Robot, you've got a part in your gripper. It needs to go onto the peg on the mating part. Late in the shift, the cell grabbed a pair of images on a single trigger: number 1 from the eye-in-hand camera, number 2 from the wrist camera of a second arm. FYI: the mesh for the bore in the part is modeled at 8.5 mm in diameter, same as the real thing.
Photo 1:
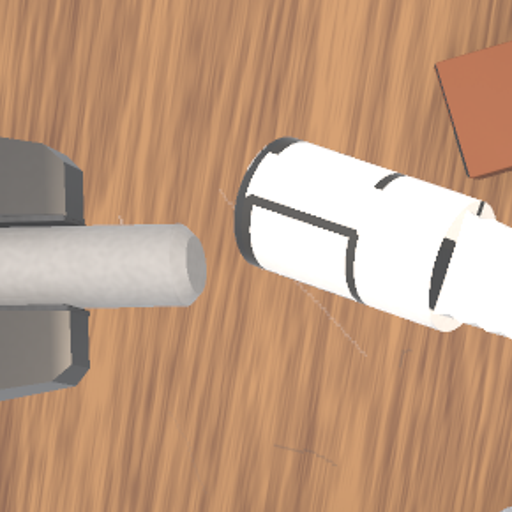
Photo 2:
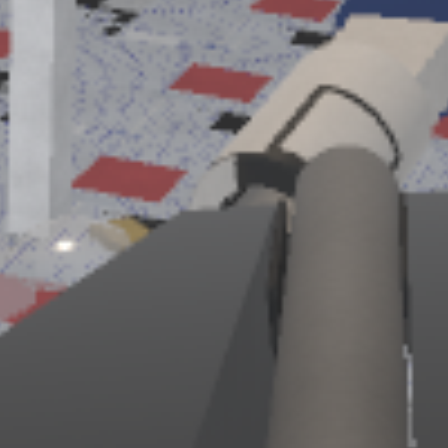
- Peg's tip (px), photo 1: (196, 264)
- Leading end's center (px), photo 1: (273, 201)
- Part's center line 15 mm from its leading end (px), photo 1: (405, 246)
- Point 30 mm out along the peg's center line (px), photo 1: (505, 257)
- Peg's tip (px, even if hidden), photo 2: (347, 190)
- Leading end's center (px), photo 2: (265, 232)
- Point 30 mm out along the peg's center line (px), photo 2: (350, 94)
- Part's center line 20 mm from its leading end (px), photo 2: (353, 119)
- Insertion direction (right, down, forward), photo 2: [0.09, 0.29, -0.95]
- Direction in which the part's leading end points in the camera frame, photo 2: [-0.27, 0.48, -0.84]
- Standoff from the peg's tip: 6 mm
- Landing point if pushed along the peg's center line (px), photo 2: (262, 256)
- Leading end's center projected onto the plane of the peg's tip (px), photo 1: (210, 202)
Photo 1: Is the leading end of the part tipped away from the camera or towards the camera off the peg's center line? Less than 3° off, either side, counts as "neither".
Away
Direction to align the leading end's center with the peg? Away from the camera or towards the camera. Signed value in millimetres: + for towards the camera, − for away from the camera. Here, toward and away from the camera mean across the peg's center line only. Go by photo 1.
6
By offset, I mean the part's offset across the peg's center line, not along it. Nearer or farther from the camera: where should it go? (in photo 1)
nearer
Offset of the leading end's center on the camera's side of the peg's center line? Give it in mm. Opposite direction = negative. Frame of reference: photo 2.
-6
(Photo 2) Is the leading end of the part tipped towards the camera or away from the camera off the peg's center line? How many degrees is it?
16° away
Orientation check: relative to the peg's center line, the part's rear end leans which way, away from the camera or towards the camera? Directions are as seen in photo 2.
Towards
